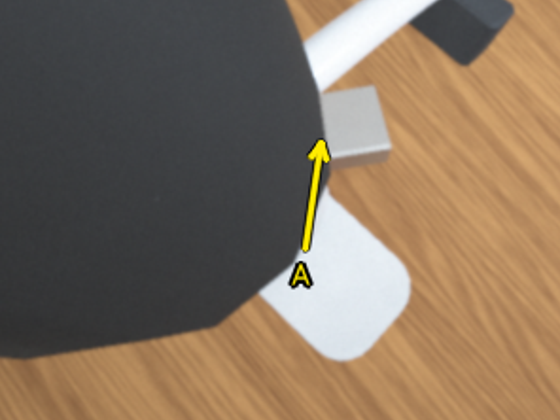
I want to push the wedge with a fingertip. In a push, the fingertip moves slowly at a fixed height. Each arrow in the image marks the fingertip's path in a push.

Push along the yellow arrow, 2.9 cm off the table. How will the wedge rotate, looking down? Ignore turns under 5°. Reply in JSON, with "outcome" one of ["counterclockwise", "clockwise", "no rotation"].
{"outcome": "clockwise"}
